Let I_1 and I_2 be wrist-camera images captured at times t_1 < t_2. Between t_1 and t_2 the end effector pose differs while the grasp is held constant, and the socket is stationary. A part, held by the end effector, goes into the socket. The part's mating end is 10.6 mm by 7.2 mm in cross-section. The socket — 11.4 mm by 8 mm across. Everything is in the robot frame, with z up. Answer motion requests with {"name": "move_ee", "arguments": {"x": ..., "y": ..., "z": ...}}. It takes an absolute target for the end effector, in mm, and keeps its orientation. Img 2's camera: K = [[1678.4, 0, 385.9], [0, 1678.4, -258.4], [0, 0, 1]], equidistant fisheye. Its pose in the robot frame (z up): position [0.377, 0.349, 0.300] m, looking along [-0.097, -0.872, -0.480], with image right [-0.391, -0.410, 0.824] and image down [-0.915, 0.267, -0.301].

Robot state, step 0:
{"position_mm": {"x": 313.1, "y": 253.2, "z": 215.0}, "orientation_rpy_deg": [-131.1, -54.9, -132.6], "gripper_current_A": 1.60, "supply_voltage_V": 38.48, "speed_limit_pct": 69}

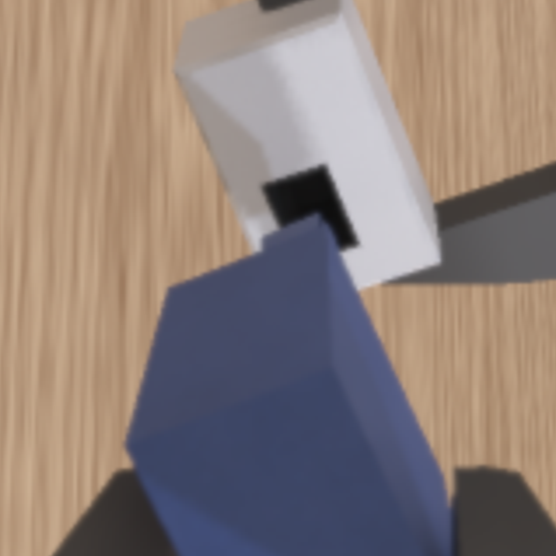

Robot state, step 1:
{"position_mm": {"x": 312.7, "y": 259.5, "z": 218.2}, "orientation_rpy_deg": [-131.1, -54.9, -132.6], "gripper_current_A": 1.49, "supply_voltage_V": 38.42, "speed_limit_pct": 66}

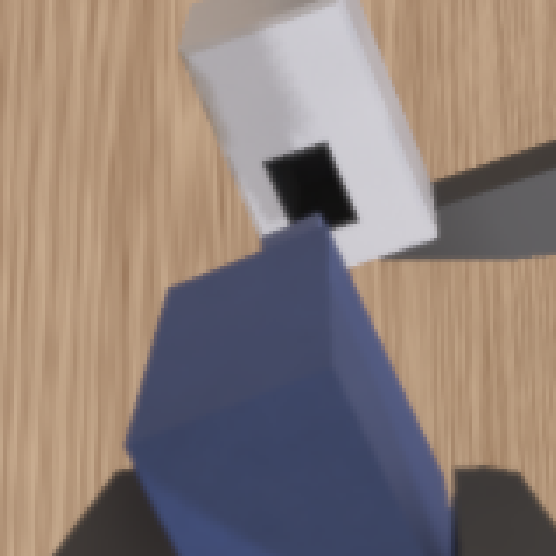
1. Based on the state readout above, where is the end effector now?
{"x": 312.7, "y": 259.5, "z": 218.2}
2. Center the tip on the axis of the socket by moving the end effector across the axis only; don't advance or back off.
{"name": "move_ee", "arguments": {"x": 314.7, "y": 259.1, "z": 219.2}}
